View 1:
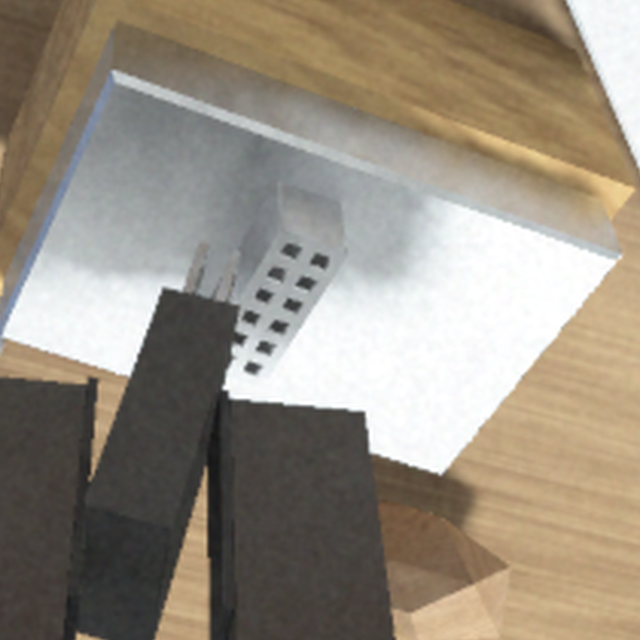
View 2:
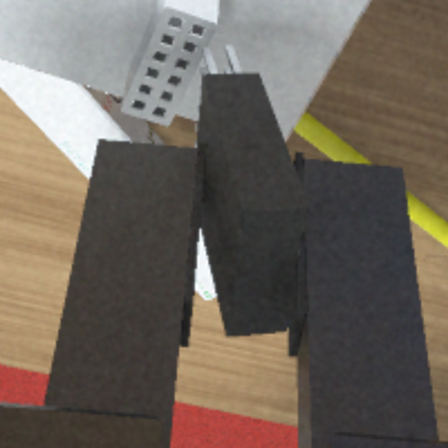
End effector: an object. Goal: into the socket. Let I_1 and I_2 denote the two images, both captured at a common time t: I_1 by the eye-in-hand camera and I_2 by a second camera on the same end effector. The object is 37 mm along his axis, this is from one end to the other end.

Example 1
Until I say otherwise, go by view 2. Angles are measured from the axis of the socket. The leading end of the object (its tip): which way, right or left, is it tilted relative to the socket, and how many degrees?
Left, 13°
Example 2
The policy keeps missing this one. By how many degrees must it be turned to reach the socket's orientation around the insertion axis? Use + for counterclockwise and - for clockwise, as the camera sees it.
-16°
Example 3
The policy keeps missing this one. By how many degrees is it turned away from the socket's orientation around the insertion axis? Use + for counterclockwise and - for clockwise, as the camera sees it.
16°
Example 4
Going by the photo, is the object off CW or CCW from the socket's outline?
It's off 16° CCW.
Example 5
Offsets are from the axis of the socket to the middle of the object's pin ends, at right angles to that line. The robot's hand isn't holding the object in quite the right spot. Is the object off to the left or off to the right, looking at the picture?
It's off to the right.
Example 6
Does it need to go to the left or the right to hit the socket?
left
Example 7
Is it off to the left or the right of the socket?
right
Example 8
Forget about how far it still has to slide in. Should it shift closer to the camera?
Yes
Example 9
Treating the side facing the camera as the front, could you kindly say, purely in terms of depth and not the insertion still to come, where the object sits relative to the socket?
Behind it
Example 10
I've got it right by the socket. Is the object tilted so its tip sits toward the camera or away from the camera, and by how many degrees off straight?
Tip away from the camera, 6°
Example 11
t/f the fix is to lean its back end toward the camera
false
